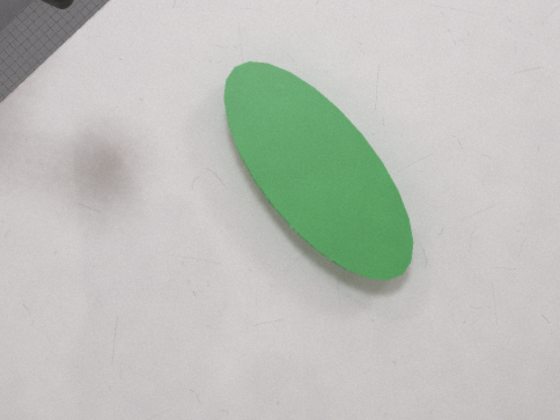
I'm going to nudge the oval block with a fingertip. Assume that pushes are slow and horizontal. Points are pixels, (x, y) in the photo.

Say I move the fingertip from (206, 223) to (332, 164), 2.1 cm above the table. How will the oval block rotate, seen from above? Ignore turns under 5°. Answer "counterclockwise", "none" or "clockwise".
none
